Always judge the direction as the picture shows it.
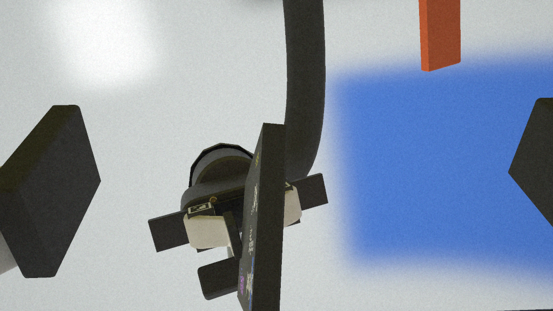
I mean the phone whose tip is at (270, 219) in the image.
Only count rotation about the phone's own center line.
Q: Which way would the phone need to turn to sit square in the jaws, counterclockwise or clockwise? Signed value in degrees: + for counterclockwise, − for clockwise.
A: 19.4
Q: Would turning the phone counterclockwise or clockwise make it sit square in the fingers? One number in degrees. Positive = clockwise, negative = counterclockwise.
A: -19.4
